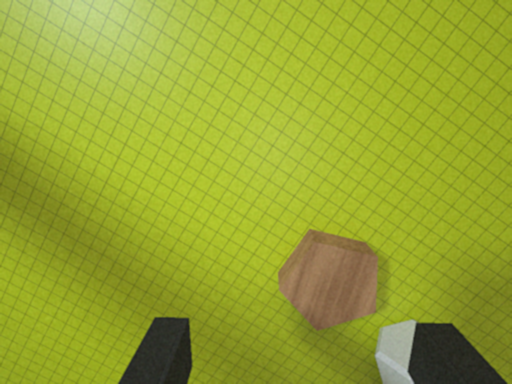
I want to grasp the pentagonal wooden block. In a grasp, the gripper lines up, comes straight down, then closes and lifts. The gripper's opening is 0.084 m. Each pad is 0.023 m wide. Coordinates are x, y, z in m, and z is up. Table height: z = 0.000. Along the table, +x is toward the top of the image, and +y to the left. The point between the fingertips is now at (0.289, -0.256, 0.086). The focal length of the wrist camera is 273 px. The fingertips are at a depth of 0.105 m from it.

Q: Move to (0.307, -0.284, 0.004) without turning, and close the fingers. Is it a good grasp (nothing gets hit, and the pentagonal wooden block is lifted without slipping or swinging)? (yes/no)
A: no

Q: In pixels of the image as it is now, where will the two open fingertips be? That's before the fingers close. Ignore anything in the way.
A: (264, 222) and (393, 223)

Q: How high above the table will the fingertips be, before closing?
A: 0.004 m
